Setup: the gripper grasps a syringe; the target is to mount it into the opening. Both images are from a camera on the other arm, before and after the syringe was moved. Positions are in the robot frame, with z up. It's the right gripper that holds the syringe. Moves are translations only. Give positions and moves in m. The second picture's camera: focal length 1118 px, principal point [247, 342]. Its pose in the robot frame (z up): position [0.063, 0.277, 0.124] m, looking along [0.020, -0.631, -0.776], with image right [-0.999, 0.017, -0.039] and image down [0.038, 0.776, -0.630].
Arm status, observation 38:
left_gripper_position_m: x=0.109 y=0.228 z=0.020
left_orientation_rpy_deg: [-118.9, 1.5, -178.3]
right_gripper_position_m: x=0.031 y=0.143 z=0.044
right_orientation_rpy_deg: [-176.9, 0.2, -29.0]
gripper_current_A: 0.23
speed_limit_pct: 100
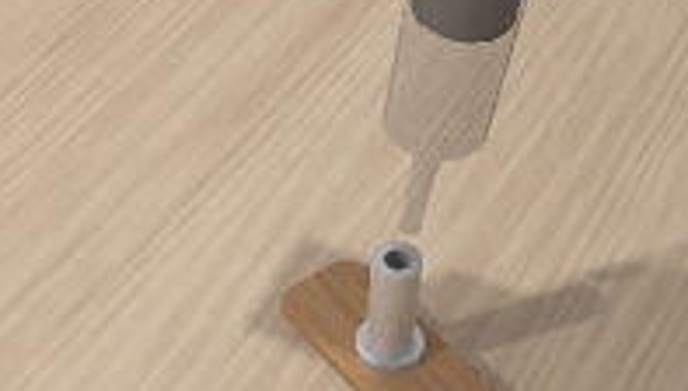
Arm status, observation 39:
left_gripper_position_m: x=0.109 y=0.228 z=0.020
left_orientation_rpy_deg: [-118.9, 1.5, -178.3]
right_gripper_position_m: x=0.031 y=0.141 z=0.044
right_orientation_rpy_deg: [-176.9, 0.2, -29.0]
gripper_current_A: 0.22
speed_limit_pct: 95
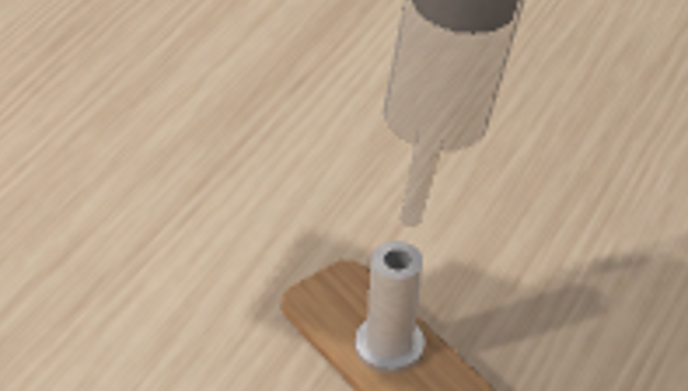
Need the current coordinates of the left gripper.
x=0.109 y=0.228 z=0.020
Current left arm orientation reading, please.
[-118.9, 1.5, -178.3]
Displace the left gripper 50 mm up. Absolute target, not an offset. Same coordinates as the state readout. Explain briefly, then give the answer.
Now at x=0.109 y=0.228 z=0.020
Move by x=0.000 y=0.000 z=0.050
x: 0.109 + 0.000 = 0.109
y: 0.228 + 0.000 = 0.228
z: 0.020 + 0.050 = 0.070
Answer: x=0.109 y=0.228 z=0.070
